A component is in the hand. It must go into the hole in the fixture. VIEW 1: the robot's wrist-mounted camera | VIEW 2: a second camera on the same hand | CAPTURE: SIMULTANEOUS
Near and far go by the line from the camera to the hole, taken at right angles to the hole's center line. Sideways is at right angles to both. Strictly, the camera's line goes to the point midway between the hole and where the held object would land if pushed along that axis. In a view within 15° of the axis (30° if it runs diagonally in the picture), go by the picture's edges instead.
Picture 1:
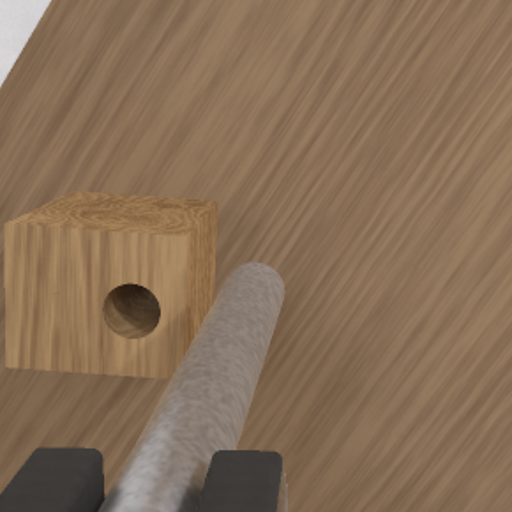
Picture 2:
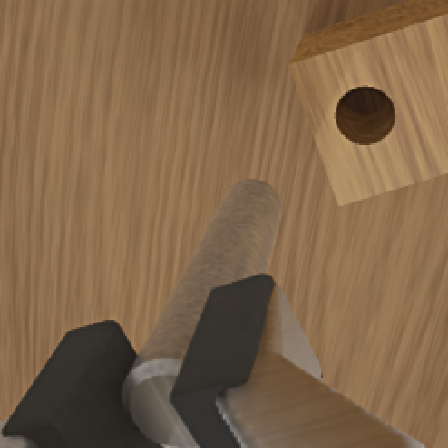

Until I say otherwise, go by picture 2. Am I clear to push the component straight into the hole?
No. Swing the component's back end 5° away from the camera, pivoting on its tip. Move the component 0.021 m right and 0.024 m toward the camera. Then push it straight in.

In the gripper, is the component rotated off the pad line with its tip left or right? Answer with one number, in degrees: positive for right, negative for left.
-3
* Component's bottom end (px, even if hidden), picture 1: (255, 288)
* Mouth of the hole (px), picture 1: (131, 311)
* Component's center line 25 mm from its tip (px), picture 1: (234, 337)
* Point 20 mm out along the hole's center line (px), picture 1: (105, 343)
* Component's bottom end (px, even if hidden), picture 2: (253, 205)
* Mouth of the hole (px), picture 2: (365, 115)
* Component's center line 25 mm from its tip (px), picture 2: (238, 243)
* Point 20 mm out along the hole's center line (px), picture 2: (366, 141)
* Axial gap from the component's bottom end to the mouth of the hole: 0.008 m
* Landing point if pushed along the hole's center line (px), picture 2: (257, 193)
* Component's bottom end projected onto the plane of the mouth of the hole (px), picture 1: (259, 278)
